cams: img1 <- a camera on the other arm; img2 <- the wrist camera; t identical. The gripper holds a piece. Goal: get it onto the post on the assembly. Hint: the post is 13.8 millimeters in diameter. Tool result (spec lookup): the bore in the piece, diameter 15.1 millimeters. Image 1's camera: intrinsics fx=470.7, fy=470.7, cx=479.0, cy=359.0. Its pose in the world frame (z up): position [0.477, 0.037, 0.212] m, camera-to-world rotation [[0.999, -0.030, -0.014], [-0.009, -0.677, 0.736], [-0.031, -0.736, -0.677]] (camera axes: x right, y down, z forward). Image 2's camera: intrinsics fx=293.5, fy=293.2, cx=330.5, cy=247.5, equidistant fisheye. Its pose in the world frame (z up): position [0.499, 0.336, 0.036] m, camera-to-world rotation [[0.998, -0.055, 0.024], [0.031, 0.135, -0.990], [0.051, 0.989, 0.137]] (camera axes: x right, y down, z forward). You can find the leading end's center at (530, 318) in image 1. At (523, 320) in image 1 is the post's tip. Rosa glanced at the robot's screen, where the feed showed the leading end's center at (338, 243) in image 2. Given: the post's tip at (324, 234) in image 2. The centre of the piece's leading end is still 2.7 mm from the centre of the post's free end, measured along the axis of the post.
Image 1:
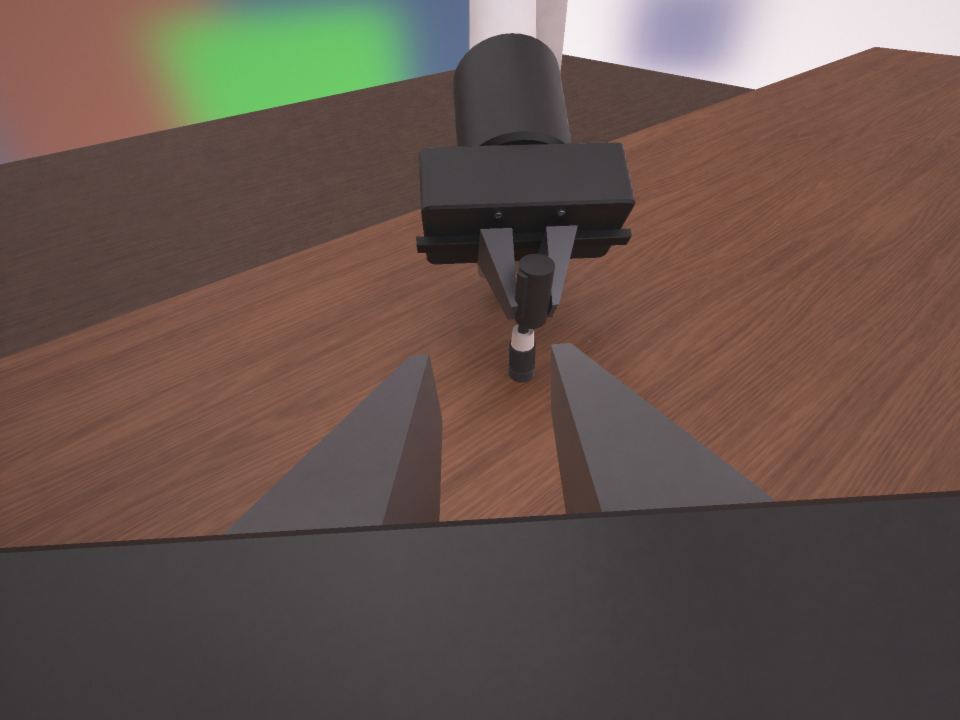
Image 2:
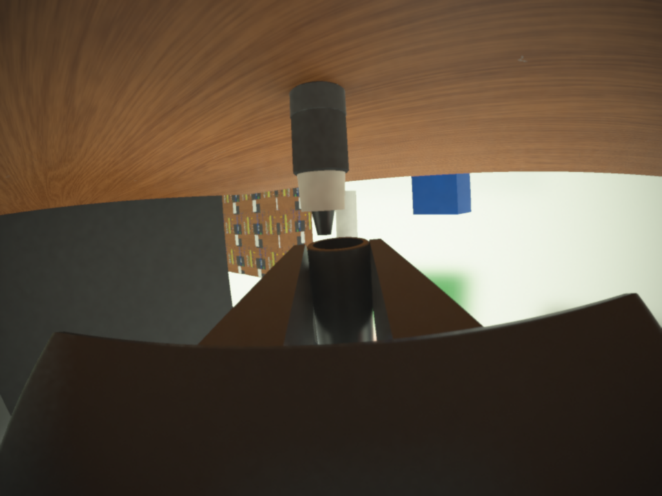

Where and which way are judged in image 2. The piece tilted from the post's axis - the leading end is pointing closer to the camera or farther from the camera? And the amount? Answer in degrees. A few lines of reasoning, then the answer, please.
Leading end at (338, 243)
30 mm back along its center line: (345, 332)
If it were straight, that would be at (342, 336)
The difference has a component of 3.5 px farther from the camera
At about 1.29 px/mm, that's 3.5 / 1.29 = 2.7 mm
Its rear end leans asin(2.7 / 30) = 5° that way, so its leading end points closer to the camera
Final answer: closer, 5°

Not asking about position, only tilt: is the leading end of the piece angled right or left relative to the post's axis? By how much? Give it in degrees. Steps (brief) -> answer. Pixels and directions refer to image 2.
Leading end at (338, 243)
30 mm back along its center line: (345, 332)
If it were straight, that would be at (342, 336)
The difference has a component of 3.3 px right
At about 3.1 px/mm, that's 3.3 / 3.1 = 1.1 mm
Its rear end leans asin(1.1 / 30) = 2° that way, so its leading end points left
Final answer: left, 2°

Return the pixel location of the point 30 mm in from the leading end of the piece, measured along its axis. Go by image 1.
(535, 275)

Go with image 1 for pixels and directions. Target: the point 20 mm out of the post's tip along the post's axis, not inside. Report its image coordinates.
(524, 291)

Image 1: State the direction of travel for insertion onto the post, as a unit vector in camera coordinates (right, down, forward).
[0.03, 0.74, 0.68]

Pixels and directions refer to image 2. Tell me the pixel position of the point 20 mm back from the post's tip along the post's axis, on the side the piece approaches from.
(328, 301)

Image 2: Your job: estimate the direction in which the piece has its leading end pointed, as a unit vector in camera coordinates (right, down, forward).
[-0.09, -0.97, -0.23]

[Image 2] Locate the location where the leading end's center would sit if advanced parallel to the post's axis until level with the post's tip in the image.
(337, 233)

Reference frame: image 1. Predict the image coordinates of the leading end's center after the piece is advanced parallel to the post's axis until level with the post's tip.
(530, 321)

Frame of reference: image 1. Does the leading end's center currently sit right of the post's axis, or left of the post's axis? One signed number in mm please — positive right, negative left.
4.0
